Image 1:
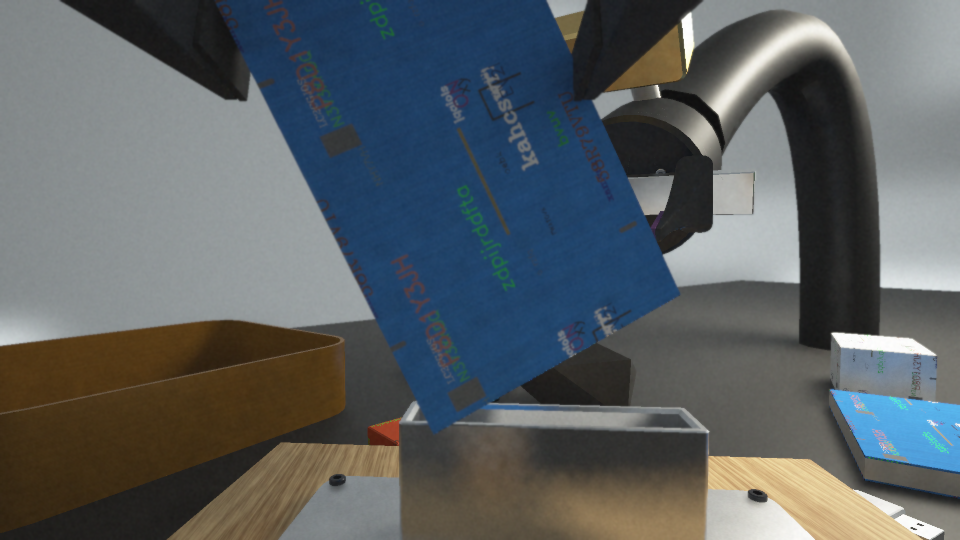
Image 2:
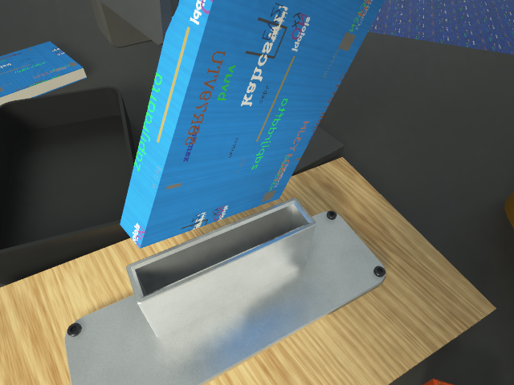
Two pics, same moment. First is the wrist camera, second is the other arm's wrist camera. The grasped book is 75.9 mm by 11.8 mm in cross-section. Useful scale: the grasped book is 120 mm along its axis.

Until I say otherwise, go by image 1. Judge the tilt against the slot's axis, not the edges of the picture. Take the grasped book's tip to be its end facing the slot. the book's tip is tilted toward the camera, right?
no

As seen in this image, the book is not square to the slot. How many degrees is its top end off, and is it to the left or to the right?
25 degrees, to the left

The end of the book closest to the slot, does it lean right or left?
It leans right.

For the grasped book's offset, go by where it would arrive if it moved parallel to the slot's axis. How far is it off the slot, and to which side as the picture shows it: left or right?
2.2 mm to the right

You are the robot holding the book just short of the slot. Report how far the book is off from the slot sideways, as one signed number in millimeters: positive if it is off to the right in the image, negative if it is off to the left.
+2.2 mm

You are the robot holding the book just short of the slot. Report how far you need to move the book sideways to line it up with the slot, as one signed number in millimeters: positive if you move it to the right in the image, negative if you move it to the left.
-2.2 mm

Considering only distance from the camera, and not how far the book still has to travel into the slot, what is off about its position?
It is too close to the camera
